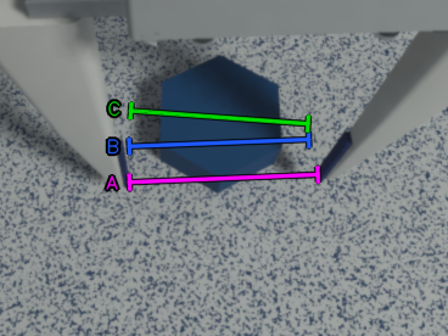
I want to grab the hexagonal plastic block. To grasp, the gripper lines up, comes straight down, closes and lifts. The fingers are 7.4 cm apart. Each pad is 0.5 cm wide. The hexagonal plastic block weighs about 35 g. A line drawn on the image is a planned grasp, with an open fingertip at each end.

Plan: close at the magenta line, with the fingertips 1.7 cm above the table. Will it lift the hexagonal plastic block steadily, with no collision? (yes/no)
no
